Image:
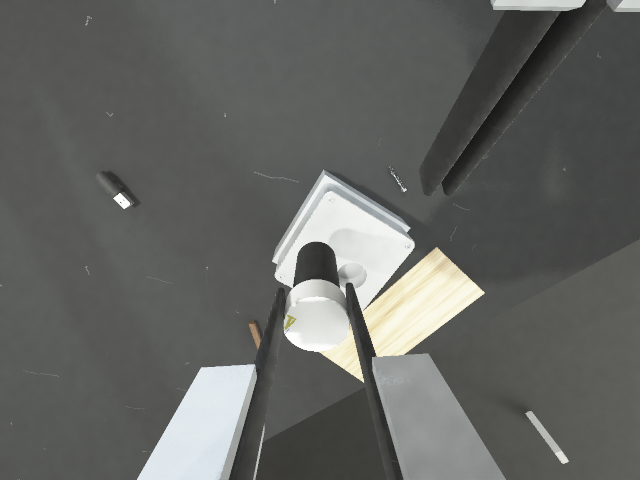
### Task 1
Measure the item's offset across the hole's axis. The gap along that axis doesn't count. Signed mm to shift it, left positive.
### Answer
-21 mm
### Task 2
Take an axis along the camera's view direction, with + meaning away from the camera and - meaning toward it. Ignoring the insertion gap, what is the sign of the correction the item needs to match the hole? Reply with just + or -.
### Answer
+
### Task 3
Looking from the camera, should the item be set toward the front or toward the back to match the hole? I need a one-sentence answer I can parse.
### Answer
It should be set toward the back.
